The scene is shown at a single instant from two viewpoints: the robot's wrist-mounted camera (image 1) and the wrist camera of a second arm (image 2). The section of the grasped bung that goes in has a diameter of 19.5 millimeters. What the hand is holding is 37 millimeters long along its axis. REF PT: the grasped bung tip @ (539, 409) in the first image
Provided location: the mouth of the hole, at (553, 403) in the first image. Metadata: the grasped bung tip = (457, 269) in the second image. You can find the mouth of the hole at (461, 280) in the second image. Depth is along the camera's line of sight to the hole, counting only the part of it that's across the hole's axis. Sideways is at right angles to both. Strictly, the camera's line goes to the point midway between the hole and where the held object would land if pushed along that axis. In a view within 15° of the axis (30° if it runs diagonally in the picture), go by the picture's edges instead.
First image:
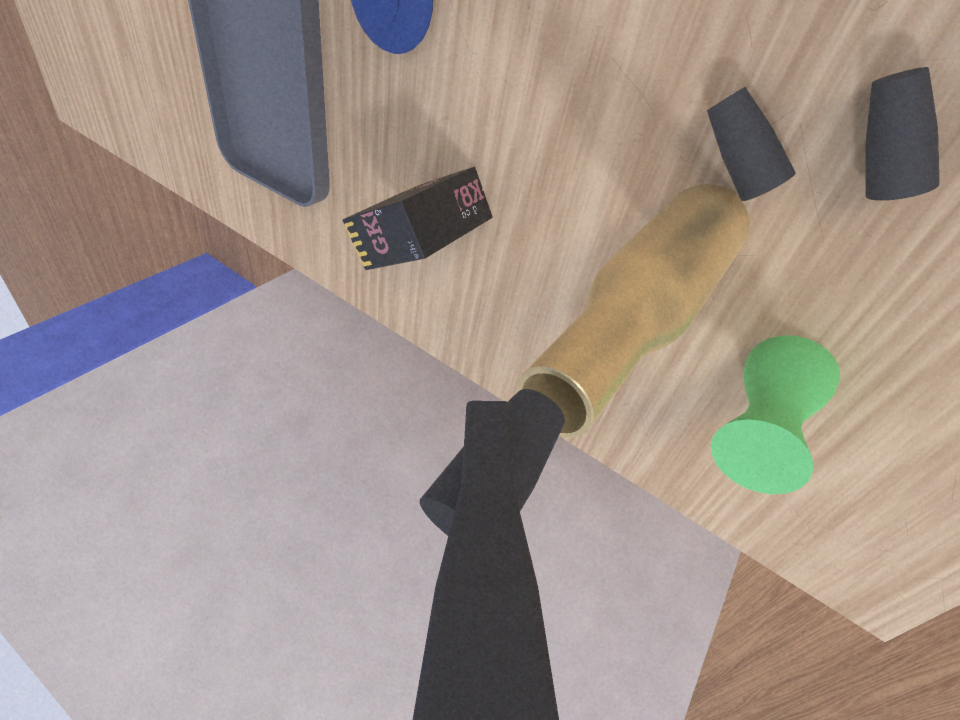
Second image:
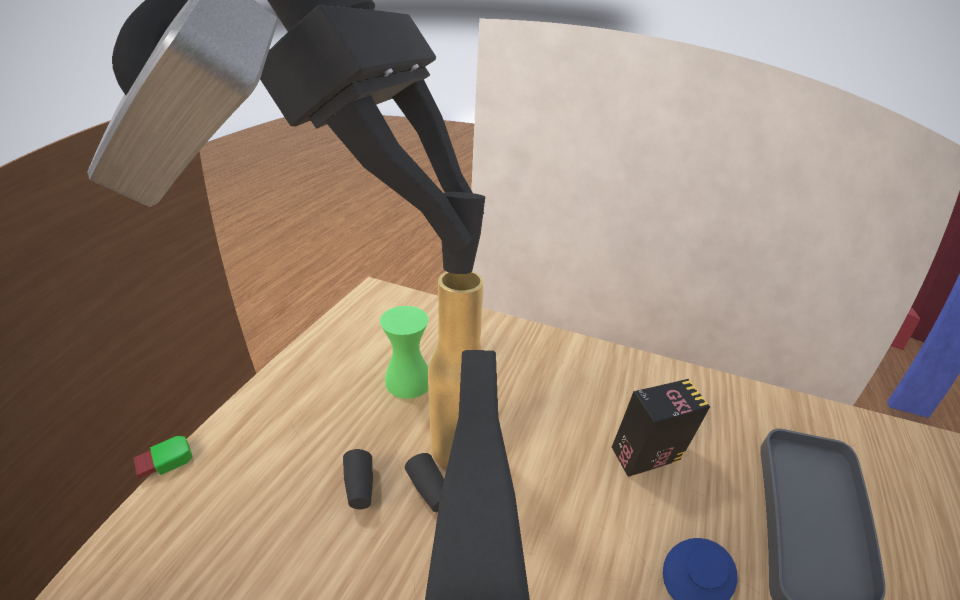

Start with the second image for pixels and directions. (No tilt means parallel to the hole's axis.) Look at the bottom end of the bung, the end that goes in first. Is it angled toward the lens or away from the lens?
toward
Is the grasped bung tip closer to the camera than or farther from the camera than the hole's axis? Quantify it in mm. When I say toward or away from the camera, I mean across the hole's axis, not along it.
Closer, 5.3 mm
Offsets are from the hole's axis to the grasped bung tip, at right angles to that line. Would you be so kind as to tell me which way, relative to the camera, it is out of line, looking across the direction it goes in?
Toward the camera
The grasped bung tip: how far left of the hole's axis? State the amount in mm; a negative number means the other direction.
1.8
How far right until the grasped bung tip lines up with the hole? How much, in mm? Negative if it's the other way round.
1.8
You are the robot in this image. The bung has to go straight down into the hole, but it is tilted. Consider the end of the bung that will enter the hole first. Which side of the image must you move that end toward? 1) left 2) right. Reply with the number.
2
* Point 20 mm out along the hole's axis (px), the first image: (515, 448)
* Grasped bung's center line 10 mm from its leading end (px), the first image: (519, 437)
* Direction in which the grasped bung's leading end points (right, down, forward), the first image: [0.55, -0.66, 0.51]
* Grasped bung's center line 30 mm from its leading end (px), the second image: (462, 210)
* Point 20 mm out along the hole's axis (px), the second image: (462, 245)
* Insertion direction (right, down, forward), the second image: [-0.05, 0.83, 0.55]
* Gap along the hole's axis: 9.4 mm
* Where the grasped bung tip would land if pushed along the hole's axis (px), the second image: (457, 285)
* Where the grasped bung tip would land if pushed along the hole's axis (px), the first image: (556, 389)
